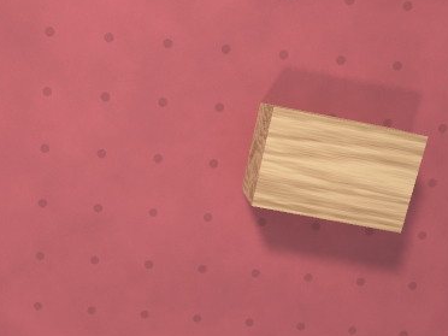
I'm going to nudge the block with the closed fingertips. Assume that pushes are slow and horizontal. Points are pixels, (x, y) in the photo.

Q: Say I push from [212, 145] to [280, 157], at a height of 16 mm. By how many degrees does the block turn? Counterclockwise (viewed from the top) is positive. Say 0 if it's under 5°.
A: 0
